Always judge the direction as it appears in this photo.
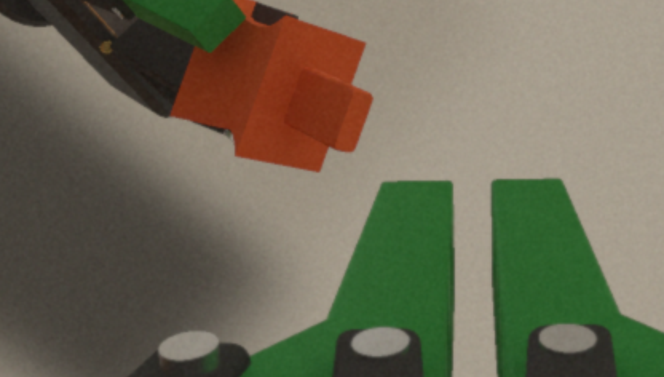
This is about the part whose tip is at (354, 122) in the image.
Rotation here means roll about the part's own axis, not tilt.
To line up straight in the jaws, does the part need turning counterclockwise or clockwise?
Clockwise
